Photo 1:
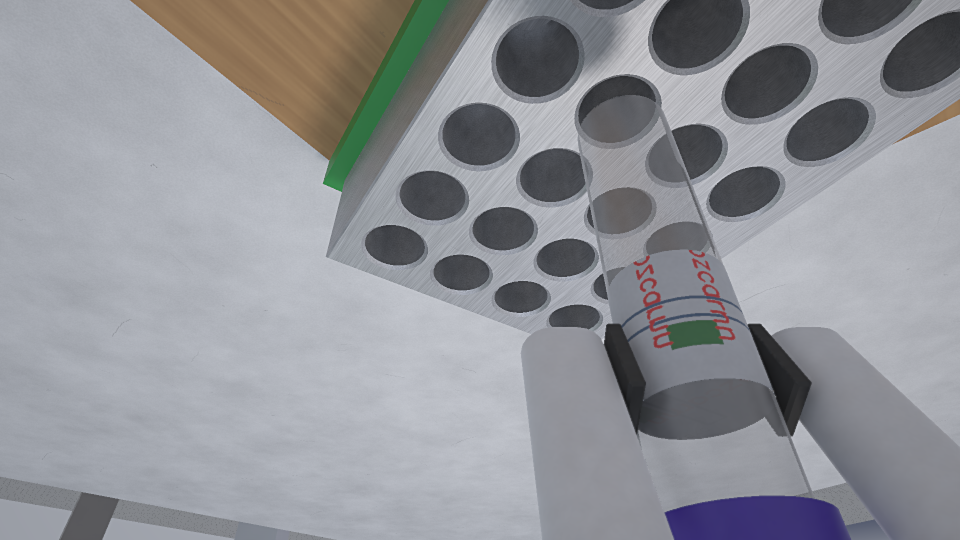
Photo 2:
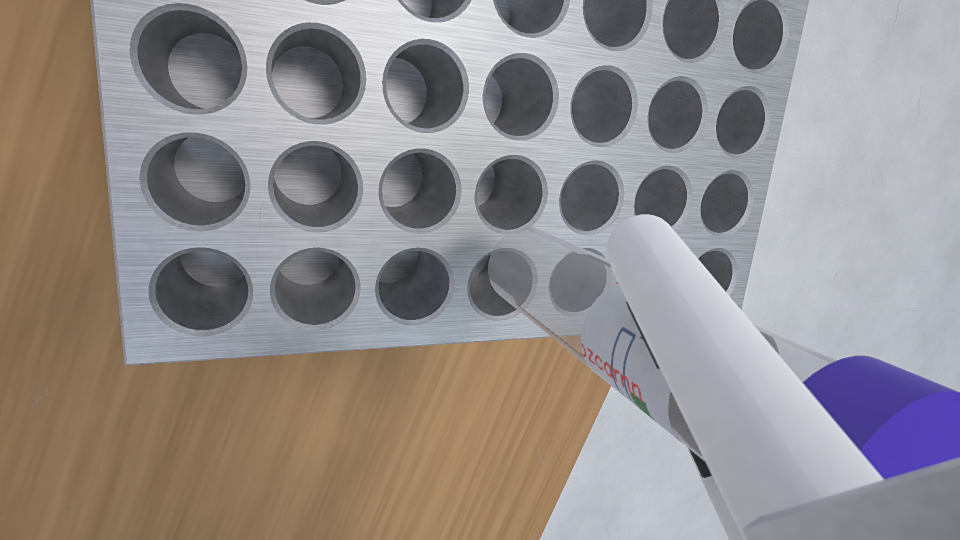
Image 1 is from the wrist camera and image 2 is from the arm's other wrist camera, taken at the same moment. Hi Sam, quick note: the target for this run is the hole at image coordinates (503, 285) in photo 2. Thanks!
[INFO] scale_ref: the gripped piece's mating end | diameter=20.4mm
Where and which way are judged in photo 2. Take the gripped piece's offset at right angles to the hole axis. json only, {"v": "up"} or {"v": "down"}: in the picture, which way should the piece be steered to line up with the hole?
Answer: {"v": "down"}
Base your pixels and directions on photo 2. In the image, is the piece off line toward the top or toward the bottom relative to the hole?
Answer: Toward the top
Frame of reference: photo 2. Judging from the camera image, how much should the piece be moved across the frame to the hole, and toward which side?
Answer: 7.4 mm toward the right
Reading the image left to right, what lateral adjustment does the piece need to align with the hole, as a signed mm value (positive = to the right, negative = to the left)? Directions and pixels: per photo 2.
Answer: +7.4 mm
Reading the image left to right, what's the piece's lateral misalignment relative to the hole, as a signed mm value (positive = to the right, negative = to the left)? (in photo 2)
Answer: -7.4 mm
